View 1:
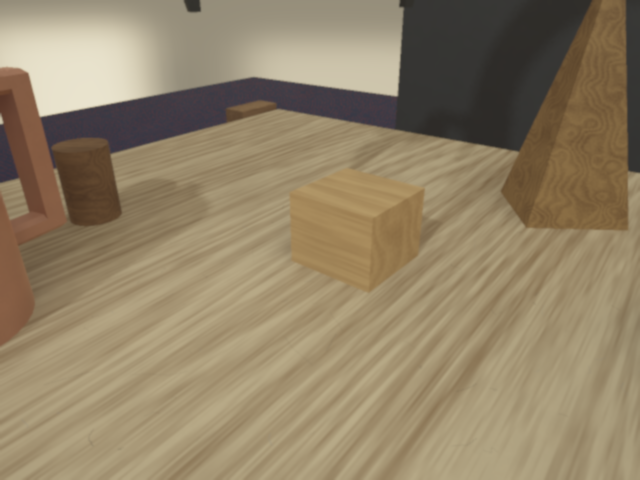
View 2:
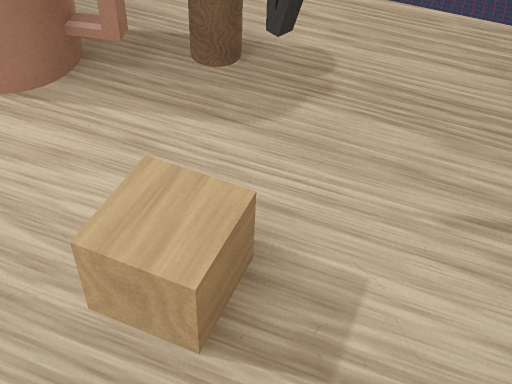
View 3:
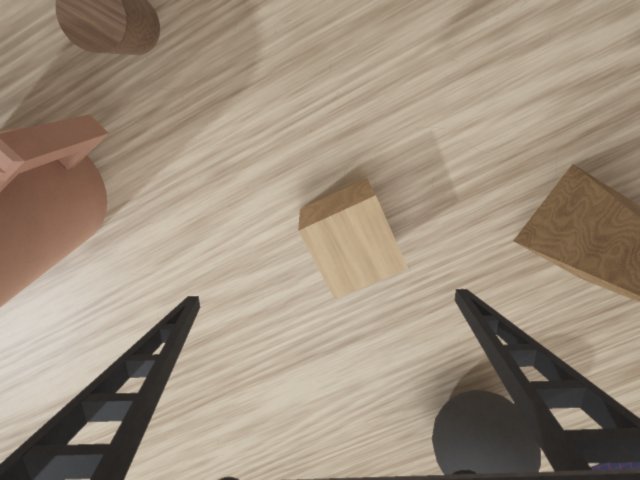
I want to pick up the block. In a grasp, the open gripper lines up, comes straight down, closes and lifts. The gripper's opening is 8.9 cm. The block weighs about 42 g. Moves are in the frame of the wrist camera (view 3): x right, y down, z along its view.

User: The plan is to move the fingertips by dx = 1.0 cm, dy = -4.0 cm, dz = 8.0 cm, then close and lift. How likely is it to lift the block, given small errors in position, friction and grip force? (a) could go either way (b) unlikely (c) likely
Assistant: b

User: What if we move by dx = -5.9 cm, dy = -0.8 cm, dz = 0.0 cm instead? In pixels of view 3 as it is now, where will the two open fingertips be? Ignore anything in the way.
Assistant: (29, 277) and (285, 270)

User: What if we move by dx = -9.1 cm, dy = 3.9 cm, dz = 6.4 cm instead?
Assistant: (53, 360) and (231, 355)
